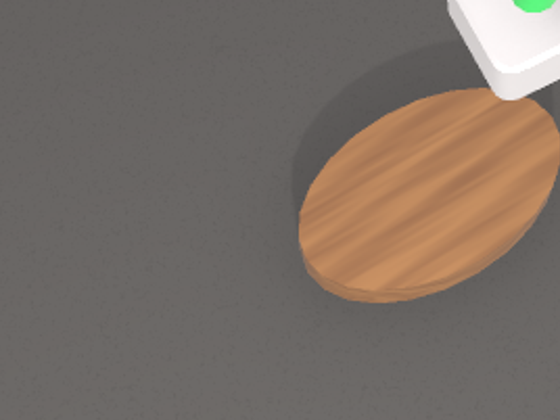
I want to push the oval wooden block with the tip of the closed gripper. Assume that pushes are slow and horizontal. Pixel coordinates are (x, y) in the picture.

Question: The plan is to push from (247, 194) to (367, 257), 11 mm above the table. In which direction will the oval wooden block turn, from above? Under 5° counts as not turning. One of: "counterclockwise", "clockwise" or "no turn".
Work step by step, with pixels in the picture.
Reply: In the picture, it goes mostly right.
The center of mass is at (430, 194).
The push's line passes below the center of mass.
Pushing right, below the center of mass, turns it counterclockwise.
Answer: counterclockwise
